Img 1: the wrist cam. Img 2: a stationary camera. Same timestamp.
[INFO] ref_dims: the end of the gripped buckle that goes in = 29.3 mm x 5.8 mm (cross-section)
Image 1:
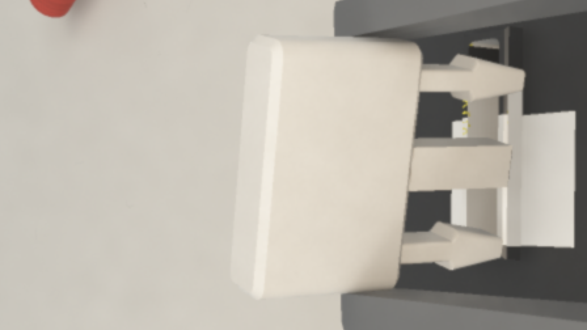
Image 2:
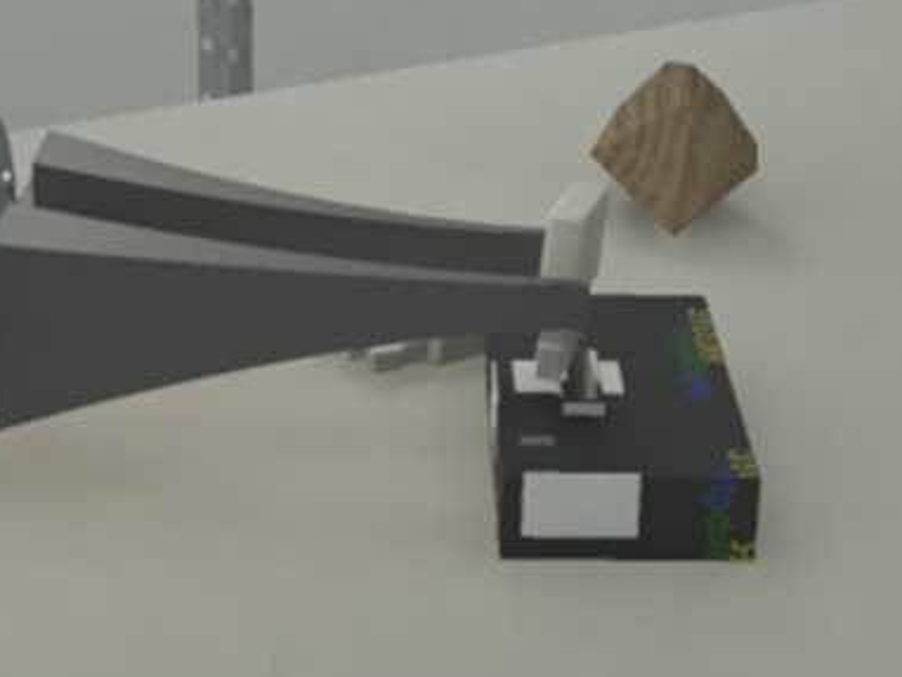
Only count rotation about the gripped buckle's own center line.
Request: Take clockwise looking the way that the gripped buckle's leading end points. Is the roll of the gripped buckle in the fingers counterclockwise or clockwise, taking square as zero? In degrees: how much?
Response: Clockwise, 14°
